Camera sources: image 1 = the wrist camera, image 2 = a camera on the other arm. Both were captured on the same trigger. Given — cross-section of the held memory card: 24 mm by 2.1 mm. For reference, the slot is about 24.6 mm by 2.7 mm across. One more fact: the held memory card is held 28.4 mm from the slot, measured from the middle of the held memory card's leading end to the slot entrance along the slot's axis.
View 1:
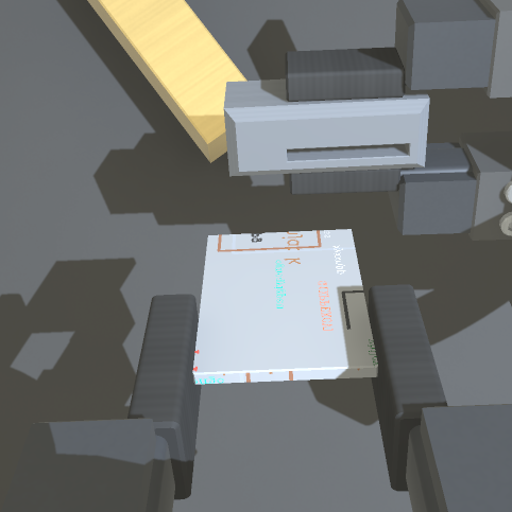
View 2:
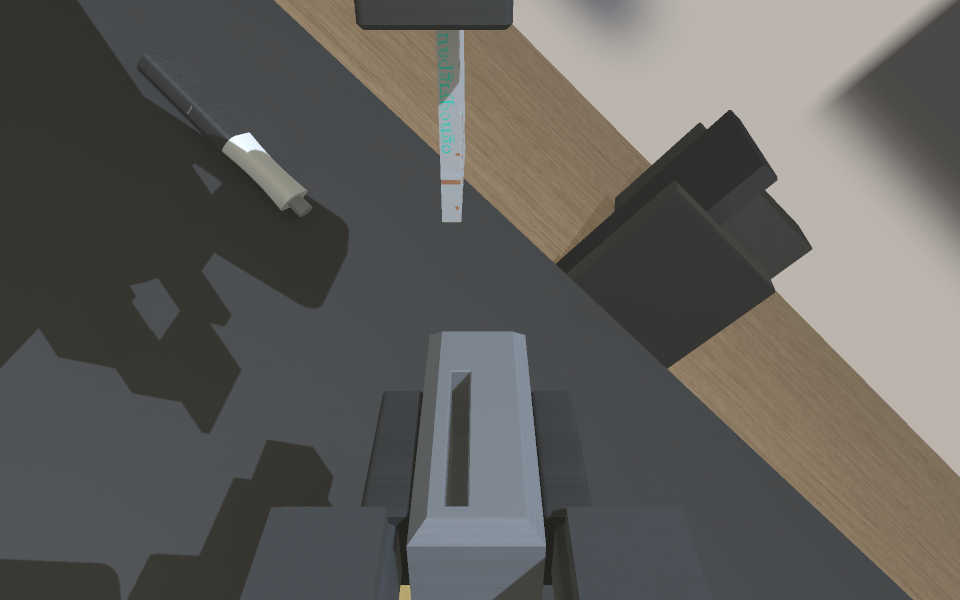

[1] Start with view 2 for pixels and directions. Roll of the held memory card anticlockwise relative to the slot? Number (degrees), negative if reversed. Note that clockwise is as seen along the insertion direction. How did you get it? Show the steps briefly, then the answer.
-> Across its leading end, its midline runs from (446, 181) to (463, 181)
Matched to the slot, that would run from (446, 181) to (463, 181)
So it's rolled about 0°
Final answer: 0

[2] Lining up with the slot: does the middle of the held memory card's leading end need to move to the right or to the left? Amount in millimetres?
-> left, 0.3 mm

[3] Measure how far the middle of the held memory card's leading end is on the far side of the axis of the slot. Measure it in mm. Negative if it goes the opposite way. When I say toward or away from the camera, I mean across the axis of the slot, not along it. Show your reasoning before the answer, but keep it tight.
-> View 2: leading end at (455, 181), slot at (458, 429)
View 1: leading end at (279, 236), slot at (347, 152)
Let g be the gap along the axis, d the offset away from view 2's camera, and s the offset to the right in view 2
s ≈ 0.3 mm
In view 2 it looks 30.6 mm out along the axis: 0.73 g + 0.68 d = 30.6
In view 1 it looks -14.2 mm across the axis (right is positive): -0.99 d + 0.16 s = -14.2
Solving: g = 28.5 mm, d = 14.4 mm
Final answer: 14.4
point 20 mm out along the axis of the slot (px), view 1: (359, 205)
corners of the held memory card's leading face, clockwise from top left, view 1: (208, 234), (351, 228), (351, 238), (209, 245)
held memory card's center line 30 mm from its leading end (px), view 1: (285, 364)
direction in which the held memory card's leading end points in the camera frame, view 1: [0.00, -0.51, 0.86]
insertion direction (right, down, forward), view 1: [0.00, -0.51, 0.86]
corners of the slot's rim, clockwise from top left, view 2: (451, 370), (469, 370), (467, 505), (443, 505)
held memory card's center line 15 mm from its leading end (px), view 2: (452, 57)
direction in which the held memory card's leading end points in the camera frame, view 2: [0.00, 0.85, 0.53]
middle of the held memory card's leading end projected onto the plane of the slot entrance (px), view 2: (458, 361)
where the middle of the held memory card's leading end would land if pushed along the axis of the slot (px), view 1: (276, 157)
